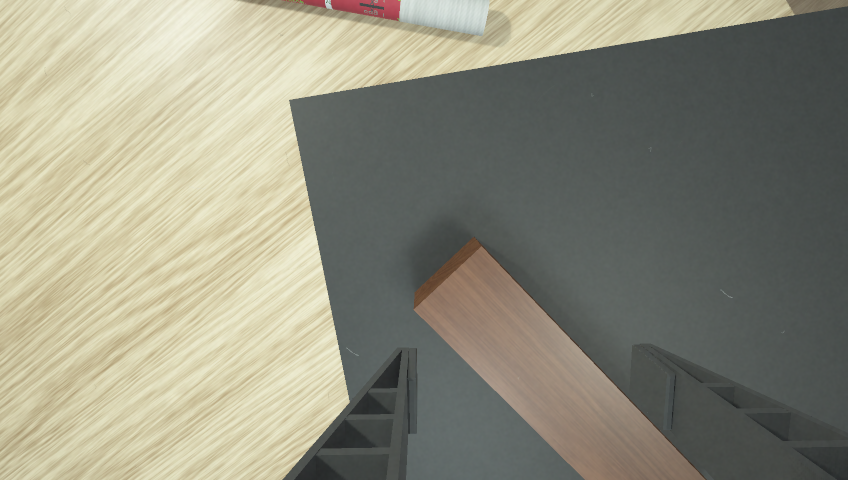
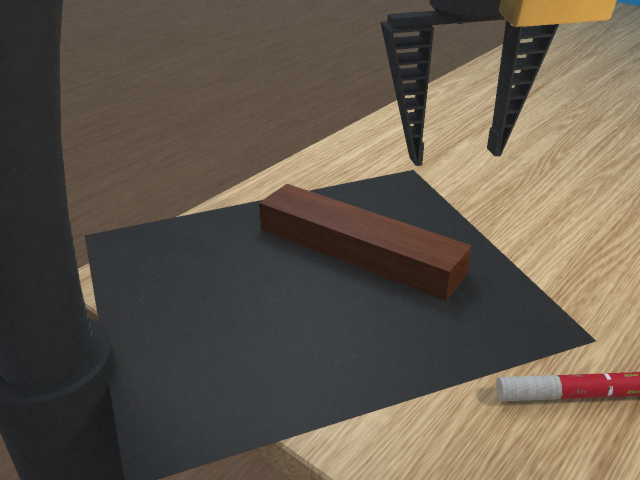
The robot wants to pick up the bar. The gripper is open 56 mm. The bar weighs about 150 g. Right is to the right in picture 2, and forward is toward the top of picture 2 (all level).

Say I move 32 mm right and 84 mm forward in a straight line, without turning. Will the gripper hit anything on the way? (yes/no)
no
